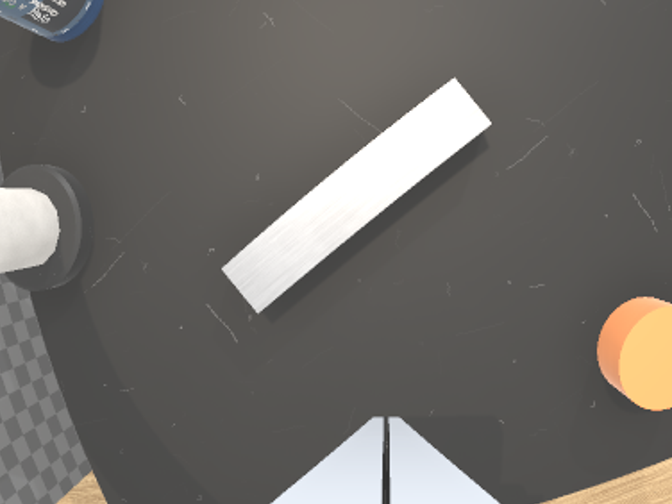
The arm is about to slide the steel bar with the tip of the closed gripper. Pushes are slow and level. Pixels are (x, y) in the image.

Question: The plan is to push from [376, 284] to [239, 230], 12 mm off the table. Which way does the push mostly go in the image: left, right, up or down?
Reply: left

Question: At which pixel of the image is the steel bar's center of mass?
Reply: [355, 195]

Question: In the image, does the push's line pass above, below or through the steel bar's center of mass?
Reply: Below it

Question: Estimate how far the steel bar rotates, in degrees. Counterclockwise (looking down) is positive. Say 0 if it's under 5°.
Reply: -27
